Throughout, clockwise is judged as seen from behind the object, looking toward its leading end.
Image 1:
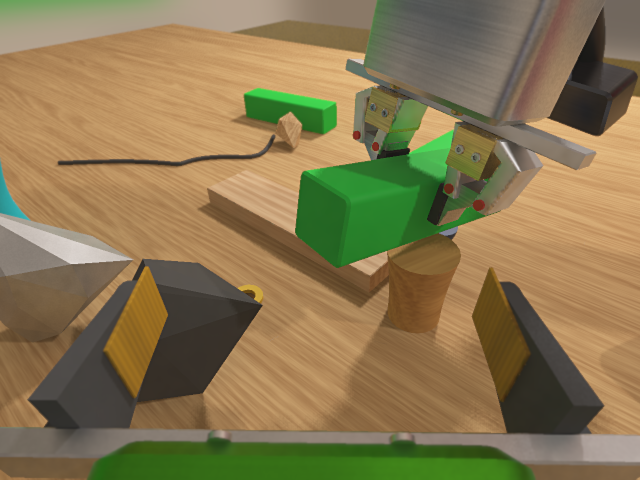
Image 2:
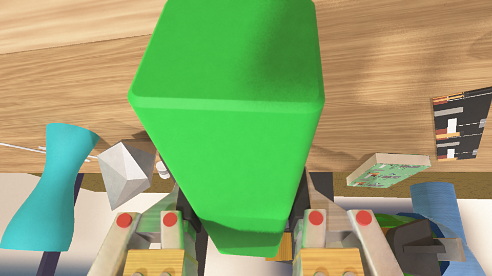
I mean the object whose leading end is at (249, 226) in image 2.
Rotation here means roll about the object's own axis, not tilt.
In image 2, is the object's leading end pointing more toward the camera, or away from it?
away
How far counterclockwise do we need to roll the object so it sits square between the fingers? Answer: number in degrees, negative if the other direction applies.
4
